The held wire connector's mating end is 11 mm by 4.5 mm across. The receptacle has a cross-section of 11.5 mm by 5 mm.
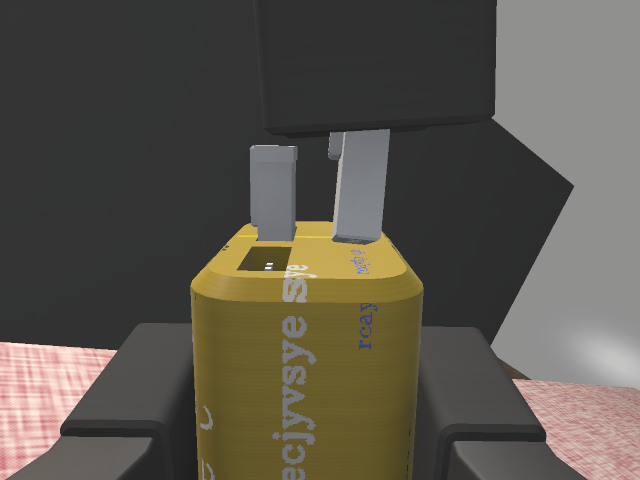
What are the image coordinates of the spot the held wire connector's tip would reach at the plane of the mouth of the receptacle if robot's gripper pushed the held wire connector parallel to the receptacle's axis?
(352, 259)

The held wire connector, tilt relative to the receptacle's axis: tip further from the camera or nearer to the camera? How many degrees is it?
nearer, 14°

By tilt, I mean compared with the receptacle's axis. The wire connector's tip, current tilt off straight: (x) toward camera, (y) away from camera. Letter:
x

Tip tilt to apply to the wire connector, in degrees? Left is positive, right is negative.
-5°

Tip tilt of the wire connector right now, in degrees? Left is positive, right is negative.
+5°

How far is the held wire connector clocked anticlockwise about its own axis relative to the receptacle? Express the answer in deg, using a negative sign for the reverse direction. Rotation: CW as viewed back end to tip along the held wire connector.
0

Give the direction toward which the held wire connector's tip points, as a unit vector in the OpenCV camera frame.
[-0.09, 0.99, -0.05]

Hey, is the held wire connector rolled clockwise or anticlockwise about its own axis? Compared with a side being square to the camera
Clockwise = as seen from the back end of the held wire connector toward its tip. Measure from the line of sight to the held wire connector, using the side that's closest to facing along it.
anticlockwise

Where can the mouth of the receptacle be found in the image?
(267, 257)

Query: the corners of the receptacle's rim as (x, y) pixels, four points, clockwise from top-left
(251, 246), (292, 246), (285, 271), (236, 270)

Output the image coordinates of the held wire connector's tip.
(353, 241)

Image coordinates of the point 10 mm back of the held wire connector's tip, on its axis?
(361, 153)
